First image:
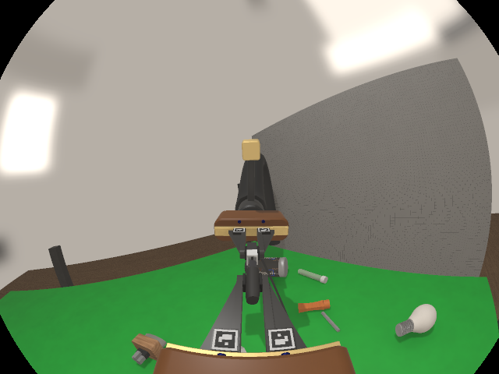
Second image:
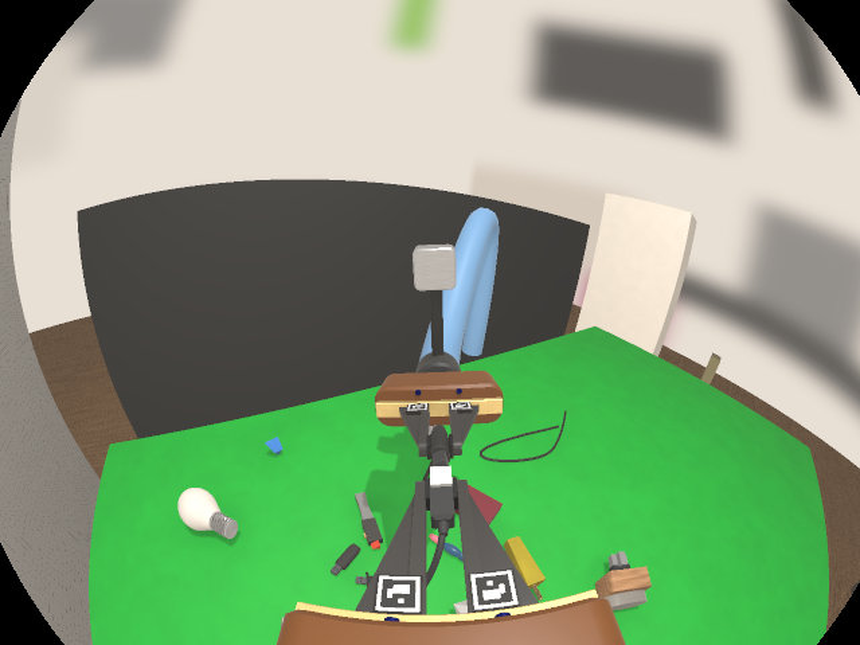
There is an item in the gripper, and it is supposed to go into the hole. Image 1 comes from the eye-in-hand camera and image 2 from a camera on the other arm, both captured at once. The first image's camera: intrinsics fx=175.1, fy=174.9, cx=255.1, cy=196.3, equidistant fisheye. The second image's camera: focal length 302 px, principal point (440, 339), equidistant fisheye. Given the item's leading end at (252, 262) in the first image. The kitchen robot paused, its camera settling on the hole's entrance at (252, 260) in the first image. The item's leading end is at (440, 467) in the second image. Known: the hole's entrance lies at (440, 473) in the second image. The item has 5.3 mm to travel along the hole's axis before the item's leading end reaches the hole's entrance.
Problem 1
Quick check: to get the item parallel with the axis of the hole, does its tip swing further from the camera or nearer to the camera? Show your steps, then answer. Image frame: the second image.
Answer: Tip at (440, 467)
30 mm back along its center line: (440, 442)
If it were straight, that would be at (439, 434)
The difference has a component of 7.3 px further from the camera
At about 1.23 px/mm, that's 7.3 / 1.23 = 5.9 mm
Its back end leans asin(5.9 / 30) = 11° that way, so its tip points nearer to the camera
Answer: Further
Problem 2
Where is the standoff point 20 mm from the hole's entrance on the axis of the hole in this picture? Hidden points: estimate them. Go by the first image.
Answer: (252, 271)
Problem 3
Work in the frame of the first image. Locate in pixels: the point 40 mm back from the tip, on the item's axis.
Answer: (252, 295)
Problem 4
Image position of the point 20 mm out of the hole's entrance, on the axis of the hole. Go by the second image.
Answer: (439, 450)
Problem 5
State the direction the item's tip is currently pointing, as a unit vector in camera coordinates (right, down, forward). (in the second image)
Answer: [0.01, 0.13, -0.99]
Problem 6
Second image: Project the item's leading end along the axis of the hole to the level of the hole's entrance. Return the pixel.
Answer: (440, 473)
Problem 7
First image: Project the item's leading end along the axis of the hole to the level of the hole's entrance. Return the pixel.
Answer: (252, 260)
